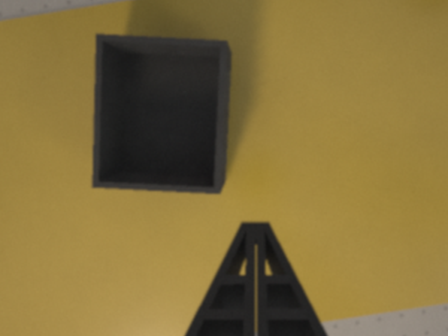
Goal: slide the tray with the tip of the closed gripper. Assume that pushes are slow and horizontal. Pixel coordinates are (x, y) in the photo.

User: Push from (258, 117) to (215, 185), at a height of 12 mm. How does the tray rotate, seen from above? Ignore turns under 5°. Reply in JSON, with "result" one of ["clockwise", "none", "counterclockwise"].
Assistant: {"result": "clockwise"}
